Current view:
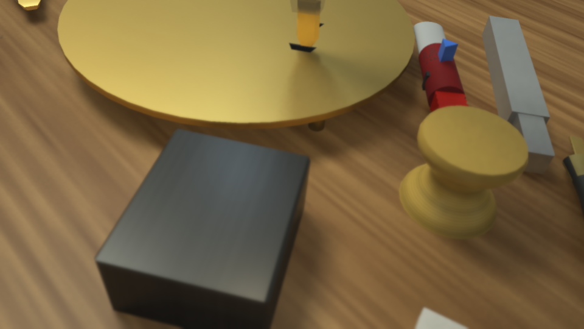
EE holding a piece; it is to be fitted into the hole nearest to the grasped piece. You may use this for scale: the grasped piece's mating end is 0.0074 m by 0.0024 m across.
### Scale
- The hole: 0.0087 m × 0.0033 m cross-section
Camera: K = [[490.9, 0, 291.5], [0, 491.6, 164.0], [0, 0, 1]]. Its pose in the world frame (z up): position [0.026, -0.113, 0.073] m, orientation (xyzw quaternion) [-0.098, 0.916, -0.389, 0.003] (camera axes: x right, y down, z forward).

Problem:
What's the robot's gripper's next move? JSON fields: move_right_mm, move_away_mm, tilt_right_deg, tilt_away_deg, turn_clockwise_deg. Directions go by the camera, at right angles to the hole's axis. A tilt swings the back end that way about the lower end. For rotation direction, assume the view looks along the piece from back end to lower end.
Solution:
{"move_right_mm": -1.4, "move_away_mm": 0.3, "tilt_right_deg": 3, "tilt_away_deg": -5, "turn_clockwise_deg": -4}
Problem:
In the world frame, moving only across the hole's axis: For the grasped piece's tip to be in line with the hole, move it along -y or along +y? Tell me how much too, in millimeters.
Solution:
0.2 mm -y
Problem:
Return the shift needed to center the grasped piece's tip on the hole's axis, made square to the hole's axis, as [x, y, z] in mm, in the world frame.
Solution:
[1.4, -0.2, 0.0]
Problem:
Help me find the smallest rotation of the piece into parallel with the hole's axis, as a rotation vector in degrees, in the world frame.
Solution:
[-4, -4, 0]
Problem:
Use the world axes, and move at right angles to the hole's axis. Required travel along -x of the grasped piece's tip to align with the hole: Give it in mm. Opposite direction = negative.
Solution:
-1.4
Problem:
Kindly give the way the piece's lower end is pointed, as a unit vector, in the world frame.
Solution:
[-0.06, 0.07, -1.00]
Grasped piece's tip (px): x=306, y=45
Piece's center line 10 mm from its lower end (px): x=307, y=15
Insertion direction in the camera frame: [-0.07, 0.71, 0.70]
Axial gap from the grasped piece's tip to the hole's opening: 1.4 mm
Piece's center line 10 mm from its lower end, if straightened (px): x=309, y=16
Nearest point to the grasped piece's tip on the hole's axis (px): x=302, y=44
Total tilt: 6 degrees
